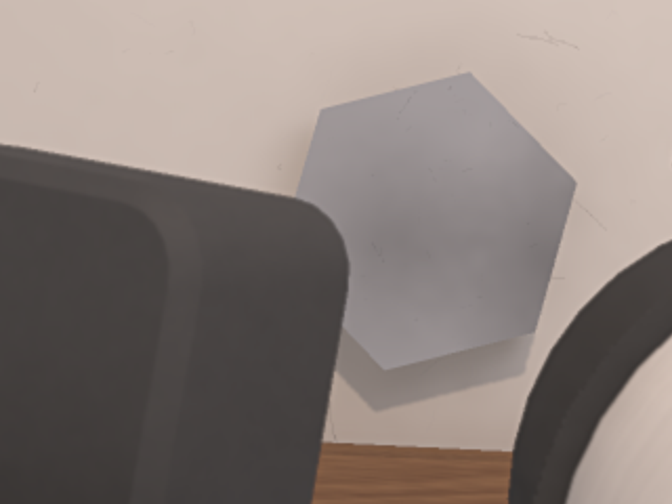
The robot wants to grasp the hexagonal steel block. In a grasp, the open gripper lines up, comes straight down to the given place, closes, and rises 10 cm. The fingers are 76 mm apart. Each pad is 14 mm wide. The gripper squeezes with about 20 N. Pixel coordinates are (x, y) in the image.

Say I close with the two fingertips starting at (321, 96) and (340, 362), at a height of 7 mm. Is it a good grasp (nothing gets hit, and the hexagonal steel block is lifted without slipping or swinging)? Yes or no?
No
